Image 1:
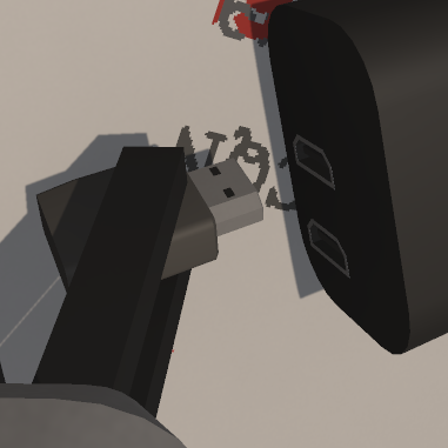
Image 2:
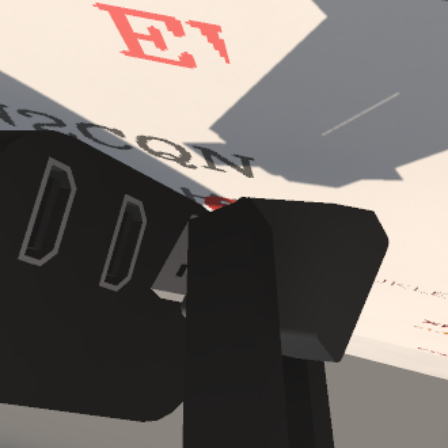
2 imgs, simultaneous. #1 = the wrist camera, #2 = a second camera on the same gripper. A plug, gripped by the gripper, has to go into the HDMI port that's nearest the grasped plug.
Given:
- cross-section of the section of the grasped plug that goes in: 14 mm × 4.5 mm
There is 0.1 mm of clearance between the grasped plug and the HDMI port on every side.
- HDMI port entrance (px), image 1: [312, 158]
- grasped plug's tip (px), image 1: [246, 184]
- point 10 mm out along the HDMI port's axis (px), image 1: [259, 176]
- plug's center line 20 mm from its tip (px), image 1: [128, 224]
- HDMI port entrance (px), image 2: [125, 244]
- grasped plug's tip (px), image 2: [178, 258]
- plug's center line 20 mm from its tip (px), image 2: [282, 274]
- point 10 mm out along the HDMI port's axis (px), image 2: [168, 250]
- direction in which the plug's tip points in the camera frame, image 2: [-0.78, -0.11, 0.62]
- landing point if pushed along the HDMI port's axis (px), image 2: [123, 250]
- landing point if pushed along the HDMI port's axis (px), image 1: [314, 161]
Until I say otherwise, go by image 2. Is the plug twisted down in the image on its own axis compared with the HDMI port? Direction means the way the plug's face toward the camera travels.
no
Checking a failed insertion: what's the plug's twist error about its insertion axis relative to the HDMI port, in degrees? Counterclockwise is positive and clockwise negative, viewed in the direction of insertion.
-19°
